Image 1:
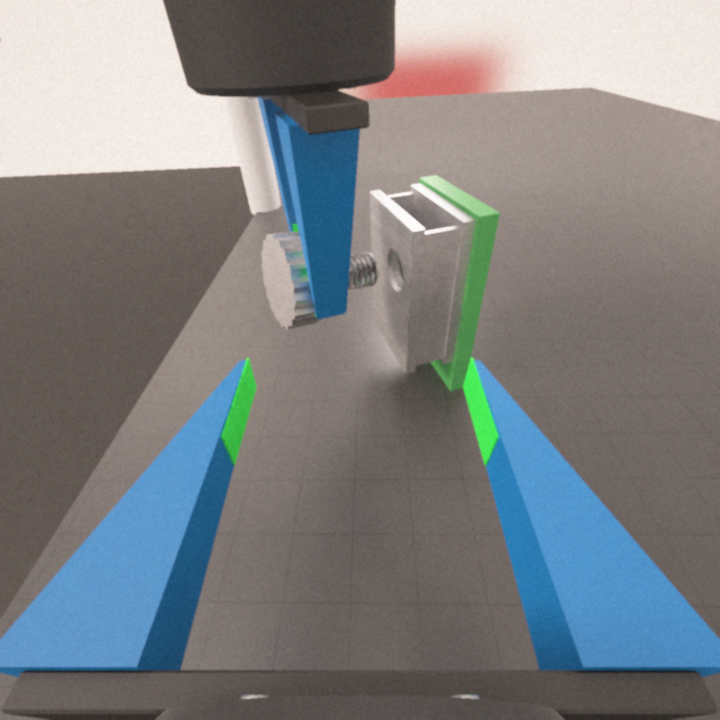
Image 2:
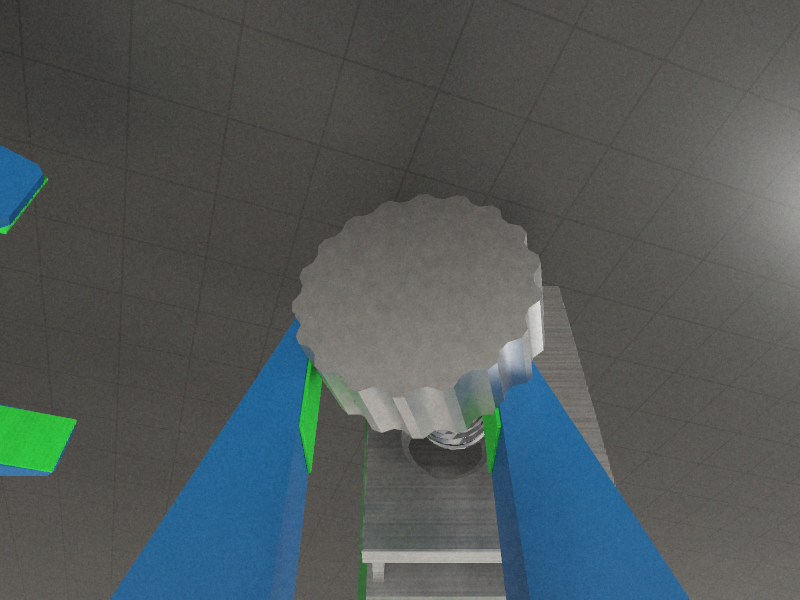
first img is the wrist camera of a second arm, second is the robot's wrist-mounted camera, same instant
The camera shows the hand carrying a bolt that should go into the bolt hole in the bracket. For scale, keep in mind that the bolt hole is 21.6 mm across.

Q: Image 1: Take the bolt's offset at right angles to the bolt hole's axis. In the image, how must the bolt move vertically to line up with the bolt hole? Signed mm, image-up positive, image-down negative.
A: -3.3 mm
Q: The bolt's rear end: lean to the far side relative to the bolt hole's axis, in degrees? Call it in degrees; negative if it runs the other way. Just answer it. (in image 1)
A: -16
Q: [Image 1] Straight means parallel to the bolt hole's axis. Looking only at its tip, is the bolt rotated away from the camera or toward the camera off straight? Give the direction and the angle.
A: Away from the camera, 16°
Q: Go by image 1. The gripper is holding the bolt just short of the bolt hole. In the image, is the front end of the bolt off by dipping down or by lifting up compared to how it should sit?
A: down
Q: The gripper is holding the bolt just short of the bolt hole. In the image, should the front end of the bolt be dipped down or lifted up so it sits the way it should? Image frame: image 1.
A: up
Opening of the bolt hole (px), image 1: (394, 270)
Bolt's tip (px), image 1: (370, 269)
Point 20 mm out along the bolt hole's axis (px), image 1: (362, 276)
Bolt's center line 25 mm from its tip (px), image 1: (331, 275)
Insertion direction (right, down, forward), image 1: [0.95, -0.23, 0.20]
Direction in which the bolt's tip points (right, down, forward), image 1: [0.86, -0.24, 0.45]
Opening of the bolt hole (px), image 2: (446, 438)
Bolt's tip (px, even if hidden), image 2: (456, 415)
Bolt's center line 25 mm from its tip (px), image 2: (440, 367)
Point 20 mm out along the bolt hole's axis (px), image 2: (450, 394)
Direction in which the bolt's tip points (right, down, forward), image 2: [0.22, 0.59, 0.78]
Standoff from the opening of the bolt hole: 14.7 mm
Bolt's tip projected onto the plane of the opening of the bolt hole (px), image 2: (452, 447)
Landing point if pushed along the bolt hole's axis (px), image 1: (394, 264)
